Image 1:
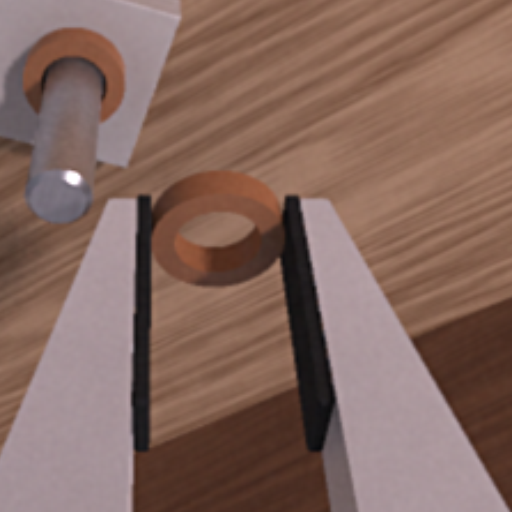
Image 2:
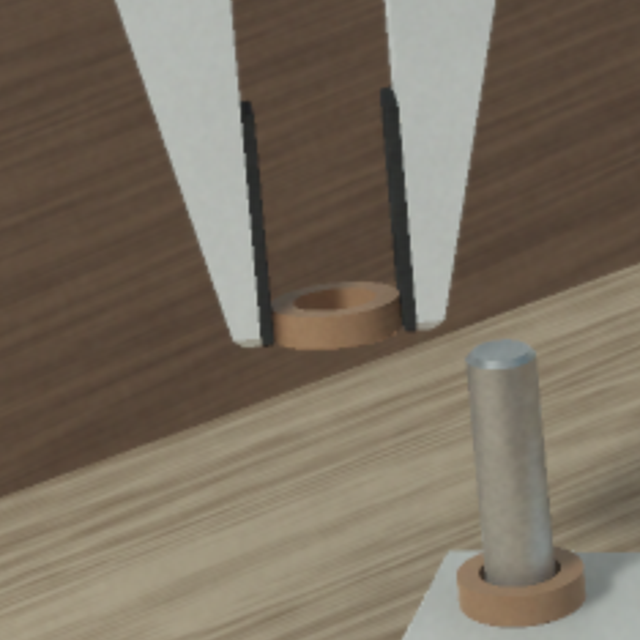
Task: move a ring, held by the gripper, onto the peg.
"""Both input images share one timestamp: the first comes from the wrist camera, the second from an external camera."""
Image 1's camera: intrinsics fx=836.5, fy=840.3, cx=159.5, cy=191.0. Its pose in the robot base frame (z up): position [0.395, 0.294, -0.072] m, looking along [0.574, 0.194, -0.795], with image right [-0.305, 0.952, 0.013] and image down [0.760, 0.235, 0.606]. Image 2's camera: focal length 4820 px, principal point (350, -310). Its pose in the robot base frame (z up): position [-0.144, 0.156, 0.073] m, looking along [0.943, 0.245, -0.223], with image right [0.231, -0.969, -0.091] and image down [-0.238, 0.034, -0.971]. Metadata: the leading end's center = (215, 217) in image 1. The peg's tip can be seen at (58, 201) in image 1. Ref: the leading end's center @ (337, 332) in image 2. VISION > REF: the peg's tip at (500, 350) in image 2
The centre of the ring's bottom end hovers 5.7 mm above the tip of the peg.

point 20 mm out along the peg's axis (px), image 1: (44, 300)
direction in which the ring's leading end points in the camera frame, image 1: [-0.02, -0.68, 0.73]
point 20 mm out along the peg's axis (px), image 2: (488, 213)
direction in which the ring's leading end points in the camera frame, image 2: [0.10, 0.99, 0.13]
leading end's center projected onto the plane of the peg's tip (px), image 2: (341, 371)
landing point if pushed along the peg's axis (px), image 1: (213, 192)
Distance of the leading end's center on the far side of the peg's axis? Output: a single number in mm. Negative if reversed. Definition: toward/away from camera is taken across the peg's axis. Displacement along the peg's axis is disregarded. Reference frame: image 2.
-3
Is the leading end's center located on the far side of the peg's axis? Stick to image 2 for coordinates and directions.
no
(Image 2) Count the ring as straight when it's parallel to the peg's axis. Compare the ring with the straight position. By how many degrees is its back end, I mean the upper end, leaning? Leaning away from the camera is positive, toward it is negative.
+5.4°
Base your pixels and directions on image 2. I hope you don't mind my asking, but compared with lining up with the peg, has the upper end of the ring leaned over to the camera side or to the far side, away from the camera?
Far side
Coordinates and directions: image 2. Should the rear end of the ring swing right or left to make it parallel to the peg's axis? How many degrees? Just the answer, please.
right, 0.5°
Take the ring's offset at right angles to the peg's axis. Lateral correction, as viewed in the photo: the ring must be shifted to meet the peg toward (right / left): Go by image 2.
Right
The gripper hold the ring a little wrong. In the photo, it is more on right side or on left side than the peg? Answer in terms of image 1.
Right side
